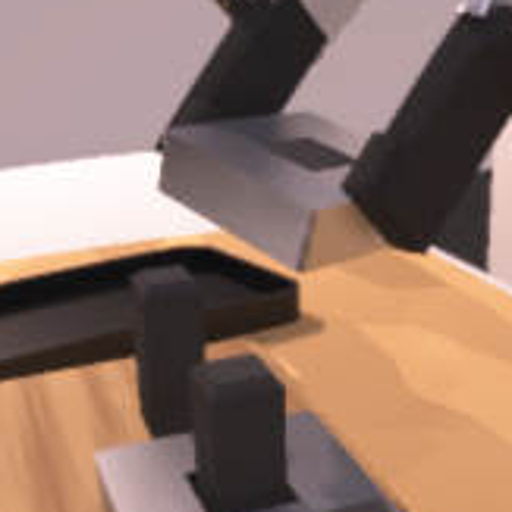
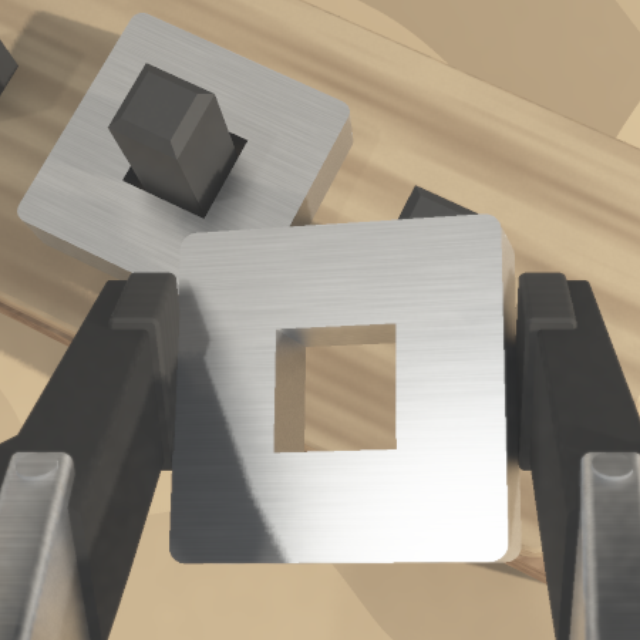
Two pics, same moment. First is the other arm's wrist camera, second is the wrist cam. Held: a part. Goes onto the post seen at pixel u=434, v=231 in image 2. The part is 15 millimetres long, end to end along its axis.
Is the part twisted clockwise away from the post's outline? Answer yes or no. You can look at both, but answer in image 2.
No

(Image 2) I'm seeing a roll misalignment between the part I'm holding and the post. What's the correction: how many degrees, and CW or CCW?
26° CW

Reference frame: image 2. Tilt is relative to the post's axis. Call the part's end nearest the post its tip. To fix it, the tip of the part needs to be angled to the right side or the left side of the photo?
It needs to be angled to the left side.

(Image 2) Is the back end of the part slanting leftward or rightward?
It slants leftward.

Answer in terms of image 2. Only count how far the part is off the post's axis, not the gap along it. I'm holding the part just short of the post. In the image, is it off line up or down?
down

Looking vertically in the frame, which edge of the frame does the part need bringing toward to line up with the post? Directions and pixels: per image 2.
The top edge

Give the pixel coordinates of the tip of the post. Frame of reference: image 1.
(164, 274)

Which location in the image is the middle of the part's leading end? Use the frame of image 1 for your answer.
(297, 211)

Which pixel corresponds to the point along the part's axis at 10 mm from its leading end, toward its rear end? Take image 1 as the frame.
(306, 172)

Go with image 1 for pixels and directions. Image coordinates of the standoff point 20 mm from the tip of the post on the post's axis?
(161, 189)

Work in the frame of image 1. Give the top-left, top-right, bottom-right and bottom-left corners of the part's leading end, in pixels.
(152, 188), (295, 162), (437, 236), (299, 275)

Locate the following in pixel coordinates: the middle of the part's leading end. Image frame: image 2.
(361, 401)

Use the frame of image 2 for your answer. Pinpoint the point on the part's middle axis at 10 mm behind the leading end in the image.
(343, 392)

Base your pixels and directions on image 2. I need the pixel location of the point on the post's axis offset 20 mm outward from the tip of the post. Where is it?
(436, 190)

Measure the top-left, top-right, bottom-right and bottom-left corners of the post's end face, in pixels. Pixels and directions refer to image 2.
(420, 195), (472, 219), (448, 269), (395, 244)

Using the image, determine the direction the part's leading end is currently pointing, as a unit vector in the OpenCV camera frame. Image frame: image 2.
[0.21, 0.21, 0.96]

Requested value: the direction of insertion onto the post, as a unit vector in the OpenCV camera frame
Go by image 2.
[0.00, 0.26, 0.96]

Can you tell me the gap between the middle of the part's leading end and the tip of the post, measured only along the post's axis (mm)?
10.4

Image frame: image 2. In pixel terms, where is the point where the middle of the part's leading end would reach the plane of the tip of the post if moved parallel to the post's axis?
(363, 413)

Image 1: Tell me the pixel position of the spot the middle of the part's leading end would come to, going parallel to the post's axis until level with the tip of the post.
(296, 252)

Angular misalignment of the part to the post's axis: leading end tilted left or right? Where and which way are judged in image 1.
Left

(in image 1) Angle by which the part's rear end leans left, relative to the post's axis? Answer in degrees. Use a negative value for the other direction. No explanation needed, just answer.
-10
